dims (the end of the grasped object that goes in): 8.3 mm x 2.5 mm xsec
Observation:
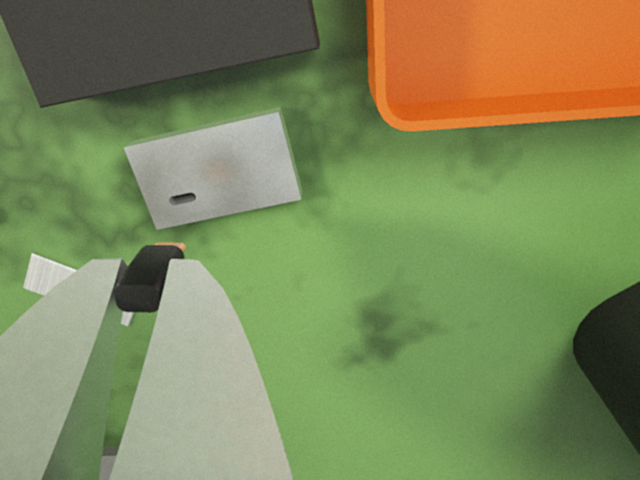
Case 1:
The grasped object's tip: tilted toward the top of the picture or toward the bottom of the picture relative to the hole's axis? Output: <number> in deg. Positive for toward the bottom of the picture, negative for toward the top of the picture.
0.5
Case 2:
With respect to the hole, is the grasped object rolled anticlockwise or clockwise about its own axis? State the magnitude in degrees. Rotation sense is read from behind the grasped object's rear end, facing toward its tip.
13.2° clockwise
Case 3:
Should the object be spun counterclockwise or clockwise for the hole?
Counterclockwise
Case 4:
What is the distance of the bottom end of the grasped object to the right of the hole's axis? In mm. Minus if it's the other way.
3.8
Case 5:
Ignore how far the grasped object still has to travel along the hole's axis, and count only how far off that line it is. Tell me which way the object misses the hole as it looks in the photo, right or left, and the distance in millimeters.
Right, 3.8 millimeters
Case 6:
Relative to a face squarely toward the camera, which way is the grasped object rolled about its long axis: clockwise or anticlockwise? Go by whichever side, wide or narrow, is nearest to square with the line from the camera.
anticlockwise
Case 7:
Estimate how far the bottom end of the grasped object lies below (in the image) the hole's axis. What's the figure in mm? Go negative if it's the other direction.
2.7
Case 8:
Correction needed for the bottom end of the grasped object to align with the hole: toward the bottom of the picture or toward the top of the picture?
up
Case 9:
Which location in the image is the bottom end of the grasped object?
(170, 246)
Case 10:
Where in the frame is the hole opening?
(182, 198)
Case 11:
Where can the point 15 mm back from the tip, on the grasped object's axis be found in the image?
(153, 273)
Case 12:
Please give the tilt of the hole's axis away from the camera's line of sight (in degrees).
26.1
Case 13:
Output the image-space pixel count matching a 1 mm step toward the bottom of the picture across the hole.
3.0
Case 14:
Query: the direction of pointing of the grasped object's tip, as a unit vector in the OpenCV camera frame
[0.01, -0.42, 0.91]
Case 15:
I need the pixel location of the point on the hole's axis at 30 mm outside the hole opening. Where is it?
(153, 239)
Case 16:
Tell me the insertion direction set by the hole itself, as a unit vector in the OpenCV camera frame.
[0.01, -0.43, 0.90]
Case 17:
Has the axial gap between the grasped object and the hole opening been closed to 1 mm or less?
no
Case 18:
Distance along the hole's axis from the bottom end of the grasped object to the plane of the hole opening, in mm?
28.8 mm
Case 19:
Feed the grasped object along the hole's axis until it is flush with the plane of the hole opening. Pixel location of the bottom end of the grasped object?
(195, 206)
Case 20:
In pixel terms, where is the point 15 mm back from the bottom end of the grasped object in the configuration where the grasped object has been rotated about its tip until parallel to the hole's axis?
(153, 273)
